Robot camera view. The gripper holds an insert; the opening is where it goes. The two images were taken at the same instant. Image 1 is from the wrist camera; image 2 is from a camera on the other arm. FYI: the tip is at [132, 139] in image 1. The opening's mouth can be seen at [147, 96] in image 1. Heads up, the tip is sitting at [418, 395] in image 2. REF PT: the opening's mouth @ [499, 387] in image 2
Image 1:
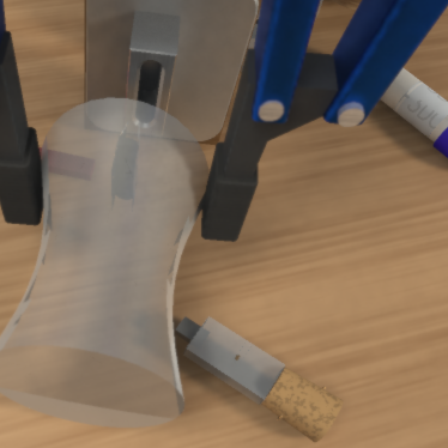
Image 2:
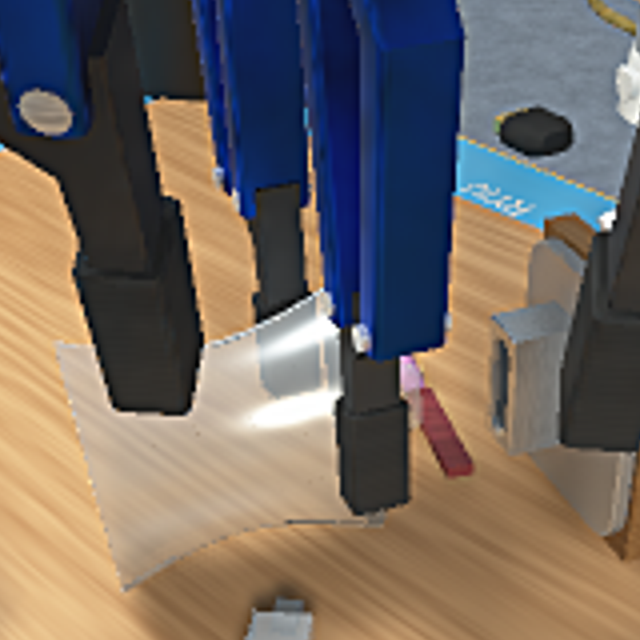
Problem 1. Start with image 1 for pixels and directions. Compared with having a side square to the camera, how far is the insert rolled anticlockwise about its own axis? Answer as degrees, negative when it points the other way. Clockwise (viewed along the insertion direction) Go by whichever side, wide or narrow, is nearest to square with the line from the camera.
6

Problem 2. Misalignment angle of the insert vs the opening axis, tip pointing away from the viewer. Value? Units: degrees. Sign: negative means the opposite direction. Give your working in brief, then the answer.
If it were straight, the insert would be seen about 46° from end-on
It's seen about 48° from end-on
Its back end leans 48 - 46 = 2° away from the viewer, so its tip points toward the viewer
=> -2

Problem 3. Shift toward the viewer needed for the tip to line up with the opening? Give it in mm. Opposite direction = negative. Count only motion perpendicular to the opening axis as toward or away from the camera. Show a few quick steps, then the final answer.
Image 1: tip at [132, 139], opening at [147, 96]
Image 2: tip at [418, 395], opening at [499, 387]
Let g be the gap along the axis, d the offset away from image 1's camera, and s the offset to the right in image 1
s ≈ -2.9 mm
In image 1 it looks 11.5 mm out along the axis: 0.66 g + 0.75 d + 0.01 s = 11.5
In image 2 it looks -2.7 mm across the axis (down is positive): 0.82 d + 0.57 s = -2.7
Solving: g = 18.9 mm, d = -1.3 mm
=> -1.3

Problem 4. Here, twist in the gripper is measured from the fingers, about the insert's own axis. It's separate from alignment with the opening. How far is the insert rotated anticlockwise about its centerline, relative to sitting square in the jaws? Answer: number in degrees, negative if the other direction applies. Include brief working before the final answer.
Across its tip, its midline runs from [125, 138] to [138, 140]
Square in the fingers, that would run from [125, 138] to [138, 140]
So it's rolled about 0°
=> 0

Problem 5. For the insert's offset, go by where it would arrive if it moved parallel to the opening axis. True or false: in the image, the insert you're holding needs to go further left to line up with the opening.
False

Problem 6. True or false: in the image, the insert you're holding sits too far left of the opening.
True

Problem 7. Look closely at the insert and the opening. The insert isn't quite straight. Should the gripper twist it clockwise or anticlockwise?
clockwise

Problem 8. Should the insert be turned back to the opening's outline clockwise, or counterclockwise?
clockwise

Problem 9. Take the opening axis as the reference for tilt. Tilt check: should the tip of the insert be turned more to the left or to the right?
left
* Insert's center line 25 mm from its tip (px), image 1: [118, 212]
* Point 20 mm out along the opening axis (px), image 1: [141, 147]
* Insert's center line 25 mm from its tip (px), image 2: [312, 420]
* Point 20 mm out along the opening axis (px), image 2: [419, 407]
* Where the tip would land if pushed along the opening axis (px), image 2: [494, 376]
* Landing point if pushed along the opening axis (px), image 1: [138, 91]
